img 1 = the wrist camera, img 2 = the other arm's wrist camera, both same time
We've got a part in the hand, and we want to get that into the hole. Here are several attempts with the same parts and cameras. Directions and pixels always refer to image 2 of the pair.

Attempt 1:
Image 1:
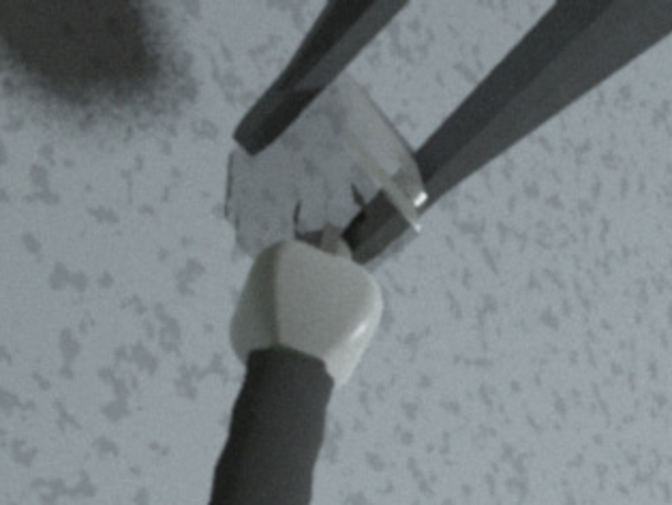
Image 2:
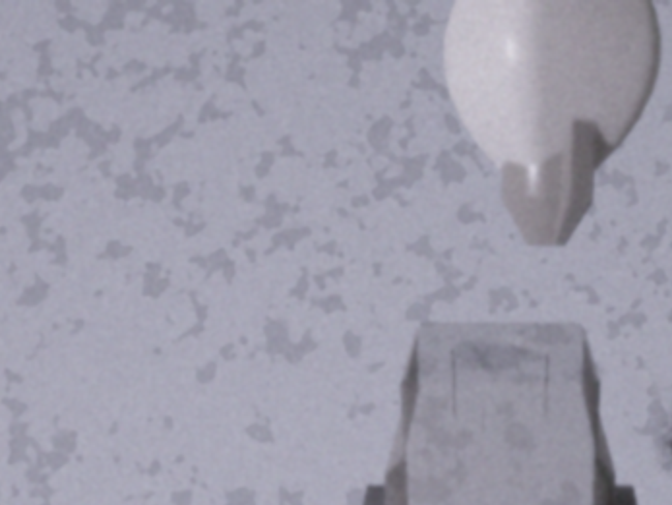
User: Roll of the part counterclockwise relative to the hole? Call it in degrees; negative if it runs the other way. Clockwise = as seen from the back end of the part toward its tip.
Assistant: 29
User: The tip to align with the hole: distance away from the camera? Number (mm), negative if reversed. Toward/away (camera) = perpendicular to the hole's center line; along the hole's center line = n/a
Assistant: 1.7
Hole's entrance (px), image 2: (500, 349)
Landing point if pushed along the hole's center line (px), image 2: (543, 355)
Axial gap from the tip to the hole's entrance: 8.6 mm

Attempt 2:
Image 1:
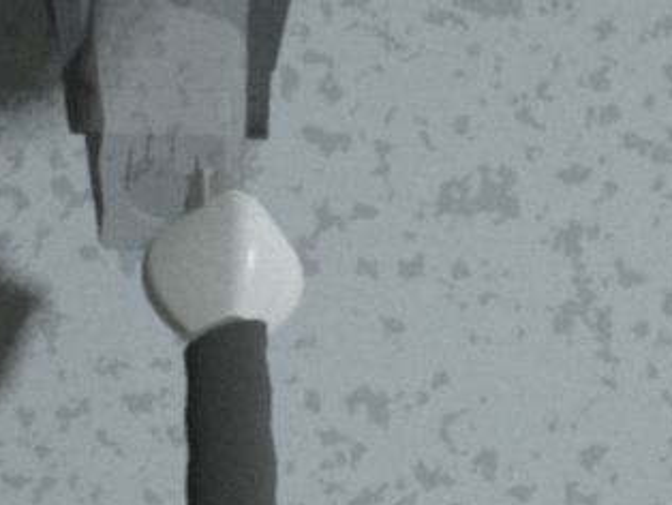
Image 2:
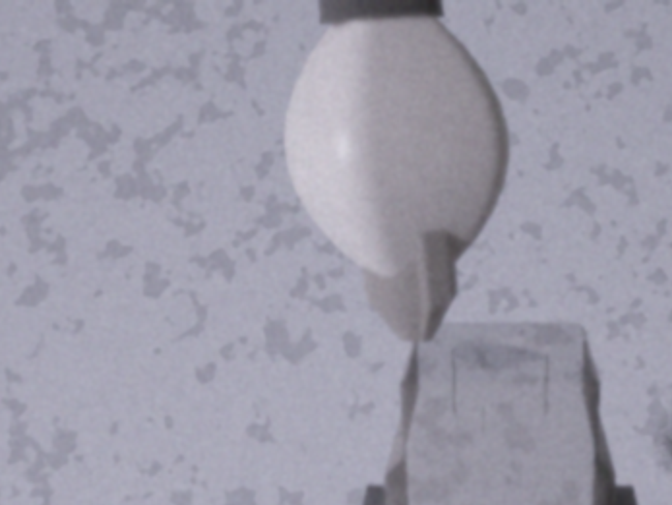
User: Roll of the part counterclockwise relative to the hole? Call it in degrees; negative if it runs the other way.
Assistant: 31
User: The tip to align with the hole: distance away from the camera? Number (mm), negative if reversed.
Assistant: 4.1
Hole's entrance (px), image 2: (500, 349)
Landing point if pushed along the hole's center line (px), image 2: (417, 365)
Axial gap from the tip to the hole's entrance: 2.3 mm

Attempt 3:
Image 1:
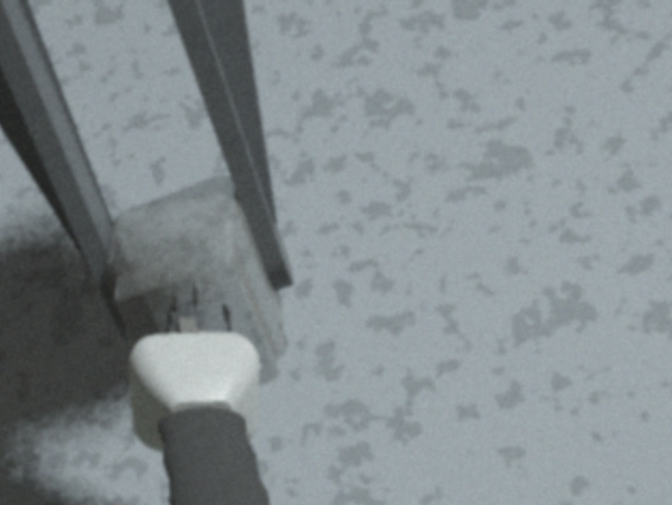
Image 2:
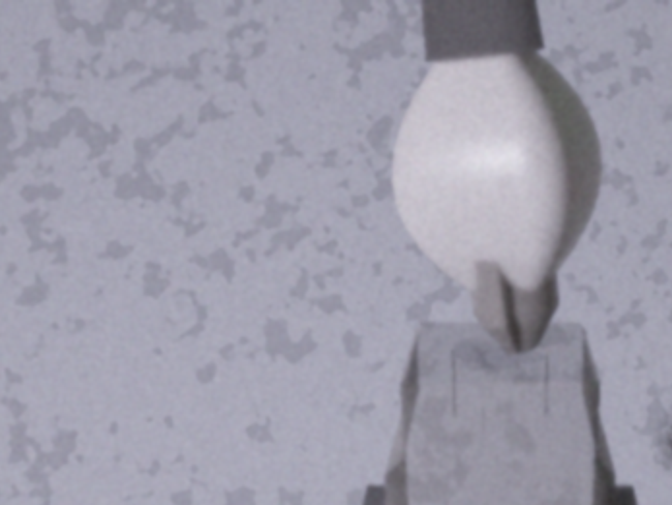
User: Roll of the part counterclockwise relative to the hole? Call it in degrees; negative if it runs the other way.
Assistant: -22
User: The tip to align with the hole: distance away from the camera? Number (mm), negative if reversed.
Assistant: 0.4
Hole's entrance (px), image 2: (500, 349)
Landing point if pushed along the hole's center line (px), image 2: (521, 350)
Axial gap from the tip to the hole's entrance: 0.4 mm

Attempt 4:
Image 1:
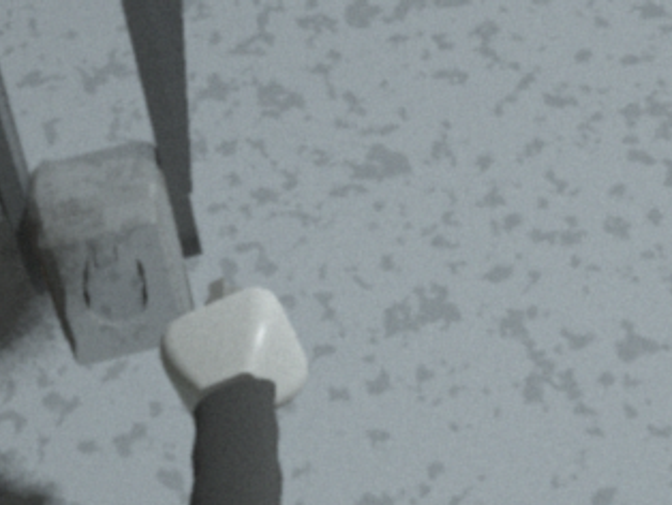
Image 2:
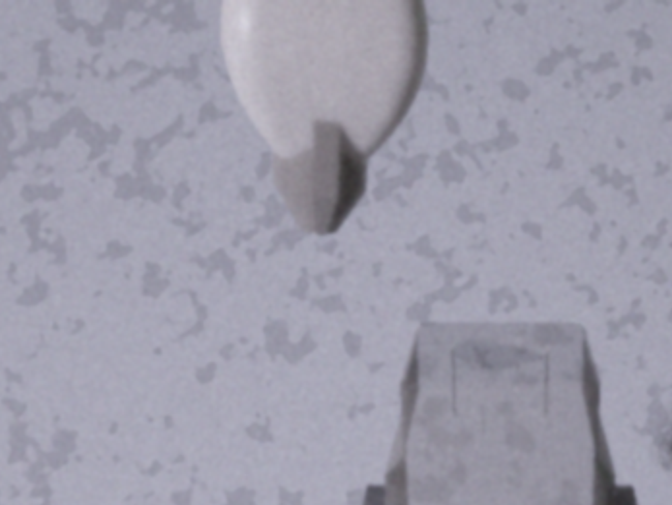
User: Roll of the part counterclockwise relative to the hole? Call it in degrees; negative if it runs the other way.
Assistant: 13
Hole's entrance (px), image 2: (500, 349)
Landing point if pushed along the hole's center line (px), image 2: (328, 352)
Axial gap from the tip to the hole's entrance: 9.7 mm
